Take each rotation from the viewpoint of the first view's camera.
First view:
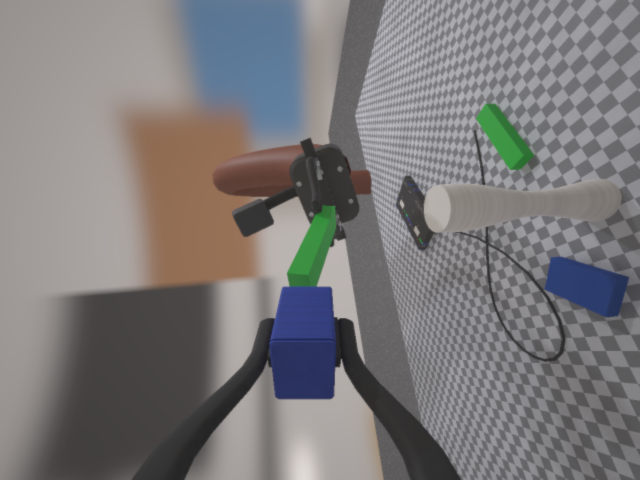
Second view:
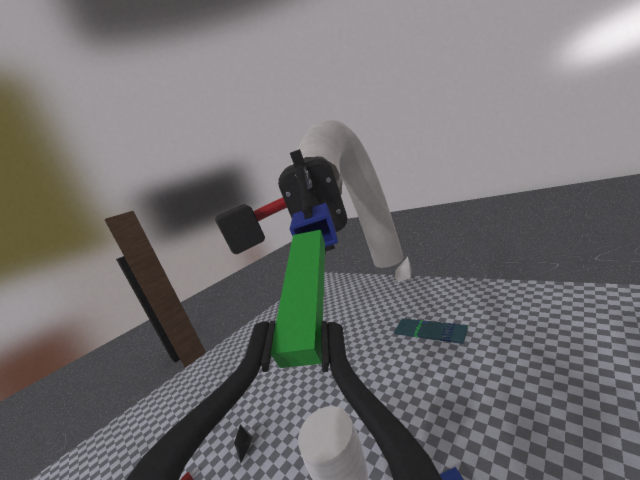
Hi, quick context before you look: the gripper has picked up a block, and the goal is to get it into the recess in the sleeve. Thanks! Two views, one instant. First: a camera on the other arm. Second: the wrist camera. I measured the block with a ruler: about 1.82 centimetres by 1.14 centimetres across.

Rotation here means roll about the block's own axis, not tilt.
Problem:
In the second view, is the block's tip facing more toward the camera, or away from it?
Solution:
away
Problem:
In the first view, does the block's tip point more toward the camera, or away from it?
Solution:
toward
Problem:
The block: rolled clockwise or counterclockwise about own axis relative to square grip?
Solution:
clockwise
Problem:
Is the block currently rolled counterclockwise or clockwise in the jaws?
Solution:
clockwise
